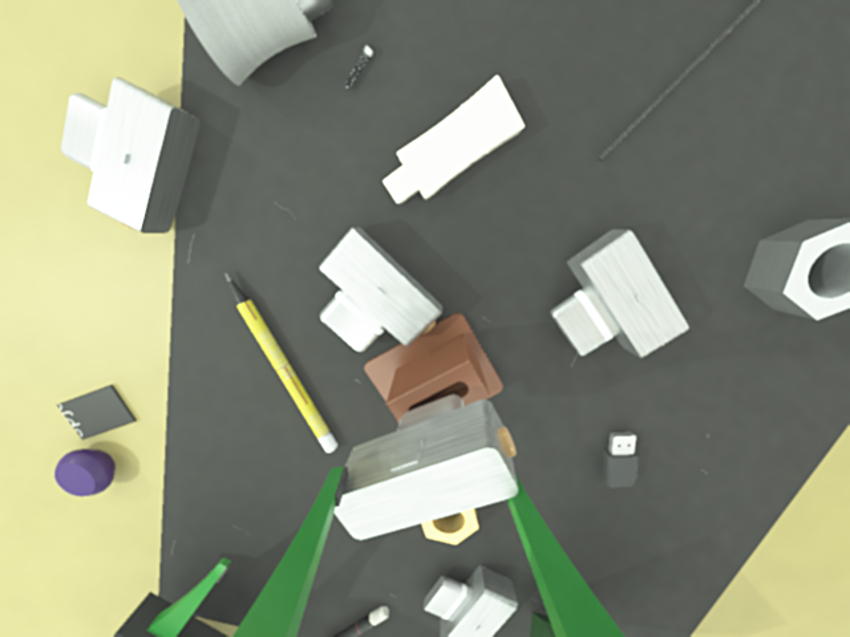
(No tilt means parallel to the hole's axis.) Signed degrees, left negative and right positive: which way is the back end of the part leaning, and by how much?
-4°

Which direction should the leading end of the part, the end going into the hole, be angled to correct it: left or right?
left

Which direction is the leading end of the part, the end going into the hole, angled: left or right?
right

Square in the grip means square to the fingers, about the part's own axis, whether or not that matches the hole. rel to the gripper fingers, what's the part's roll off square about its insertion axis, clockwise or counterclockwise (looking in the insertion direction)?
counterclockwise

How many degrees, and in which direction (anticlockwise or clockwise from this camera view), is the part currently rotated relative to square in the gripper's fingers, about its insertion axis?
27°, anticlockwise

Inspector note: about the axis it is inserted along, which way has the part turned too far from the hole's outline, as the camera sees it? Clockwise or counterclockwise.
clockwise

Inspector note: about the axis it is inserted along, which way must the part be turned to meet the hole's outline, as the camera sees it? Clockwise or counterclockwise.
counterclockwise

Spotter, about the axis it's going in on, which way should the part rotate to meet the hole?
Counterclockwise

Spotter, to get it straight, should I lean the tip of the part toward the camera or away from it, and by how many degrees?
Away from the camera, 4°

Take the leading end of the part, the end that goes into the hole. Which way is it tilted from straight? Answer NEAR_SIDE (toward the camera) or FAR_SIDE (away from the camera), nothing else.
NEAR_SIDE

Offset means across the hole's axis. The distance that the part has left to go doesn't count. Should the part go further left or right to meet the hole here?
right

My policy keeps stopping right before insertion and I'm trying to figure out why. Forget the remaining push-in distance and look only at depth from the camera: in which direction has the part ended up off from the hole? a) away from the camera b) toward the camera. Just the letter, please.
a

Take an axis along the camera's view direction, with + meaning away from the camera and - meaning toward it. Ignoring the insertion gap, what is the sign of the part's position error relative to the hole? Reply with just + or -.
+

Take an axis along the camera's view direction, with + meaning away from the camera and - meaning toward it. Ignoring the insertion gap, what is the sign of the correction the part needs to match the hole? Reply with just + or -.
-
